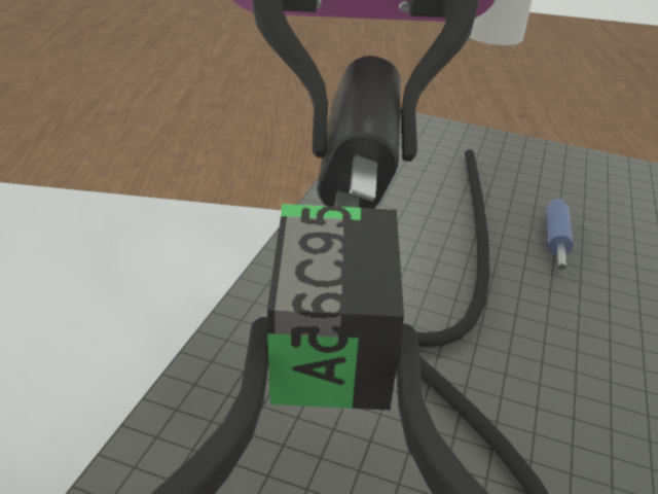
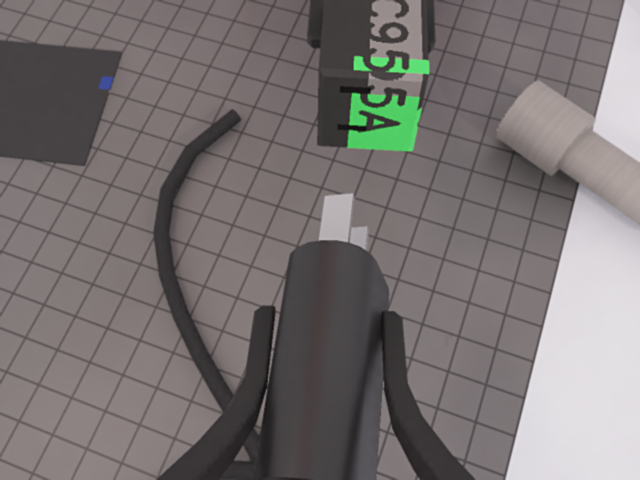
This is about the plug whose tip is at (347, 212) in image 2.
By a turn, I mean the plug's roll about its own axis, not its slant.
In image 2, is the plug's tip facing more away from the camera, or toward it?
away
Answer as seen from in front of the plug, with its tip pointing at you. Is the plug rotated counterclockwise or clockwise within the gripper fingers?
clockwise
